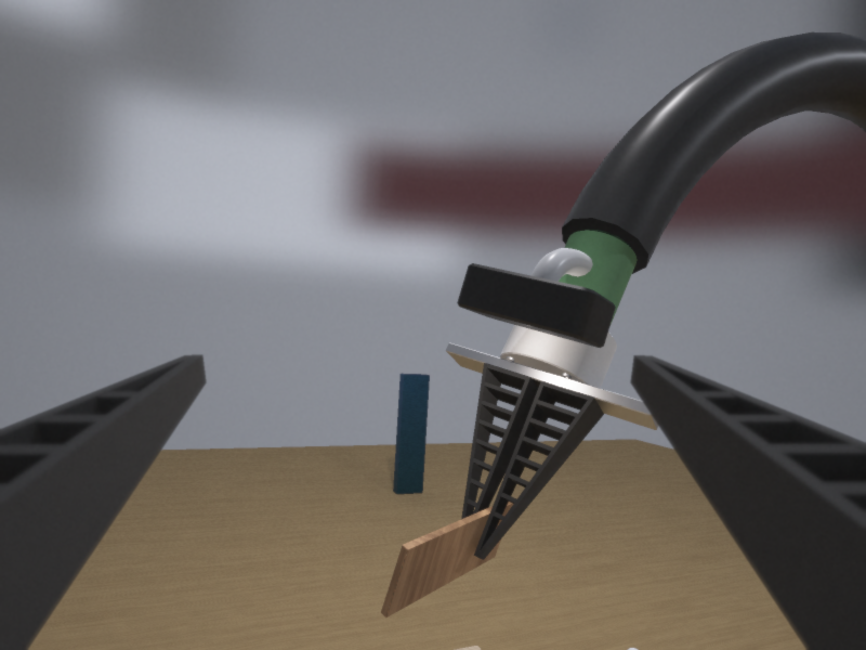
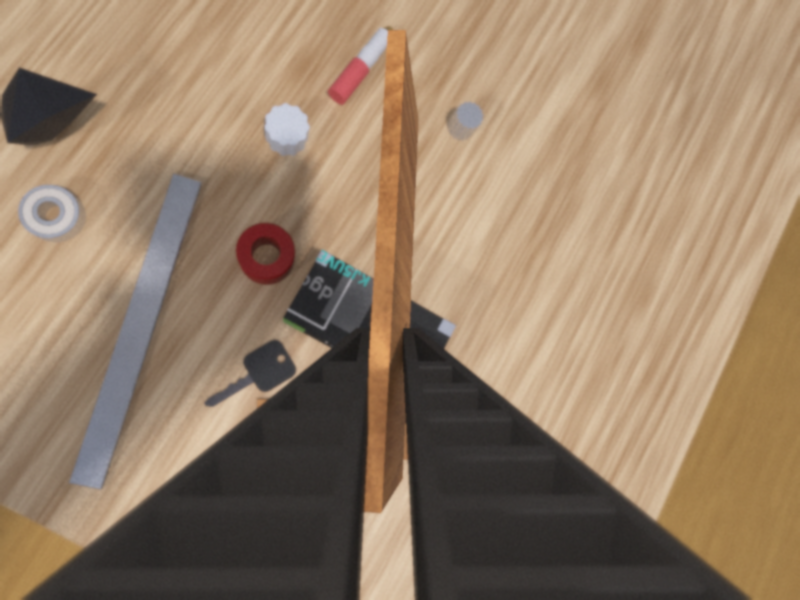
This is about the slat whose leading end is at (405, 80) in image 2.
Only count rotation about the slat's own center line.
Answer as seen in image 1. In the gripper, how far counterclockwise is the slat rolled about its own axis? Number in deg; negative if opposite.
-7
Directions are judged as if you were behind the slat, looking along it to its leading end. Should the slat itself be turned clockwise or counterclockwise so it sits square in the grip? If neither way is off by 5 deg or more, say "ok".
Clockwise
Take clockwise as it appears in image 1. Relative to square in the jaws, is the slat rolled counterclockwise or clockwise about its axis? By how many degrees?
Clockwise, 7 deg
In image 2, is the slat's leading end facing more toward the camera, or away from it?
Away
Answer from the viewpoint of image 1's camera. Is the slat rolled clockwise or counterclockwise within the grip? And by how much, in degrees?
Clockwise, 7 deg
